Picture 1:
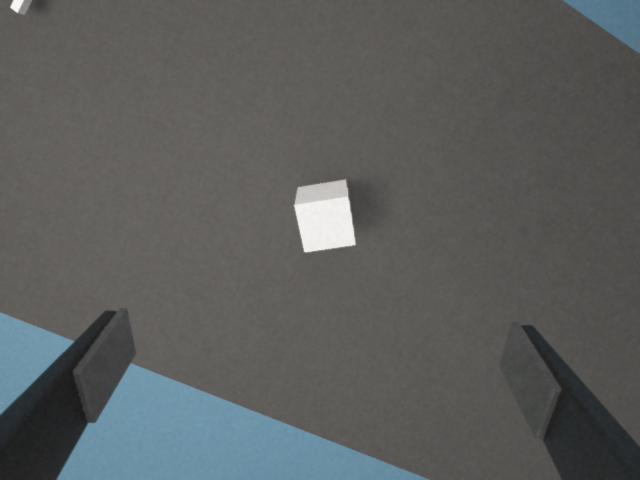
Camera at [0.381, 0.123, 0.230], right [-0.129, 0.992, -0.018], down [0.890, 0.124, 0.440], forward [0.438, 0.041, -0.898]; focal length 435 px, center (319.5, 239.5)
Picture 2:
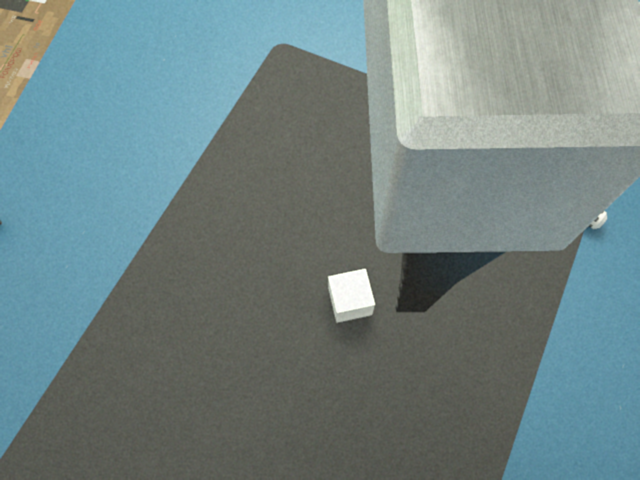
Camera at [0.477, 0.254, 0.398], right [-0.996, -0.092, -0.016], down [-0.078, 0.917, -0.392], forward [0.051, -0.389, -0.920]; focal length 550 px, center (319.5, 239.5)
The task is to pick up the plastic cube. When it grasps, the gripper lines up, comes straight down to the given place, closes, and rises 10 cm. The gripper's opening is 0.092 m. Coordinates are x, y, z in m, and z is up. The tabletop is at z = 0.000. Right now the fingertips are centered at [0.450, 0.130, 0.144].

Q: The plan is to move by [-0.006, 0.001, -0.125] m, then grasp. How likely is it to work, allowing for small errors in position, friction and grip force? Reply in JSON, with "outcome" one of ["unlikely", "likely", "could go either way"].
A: {"outcome": "unlikely"}
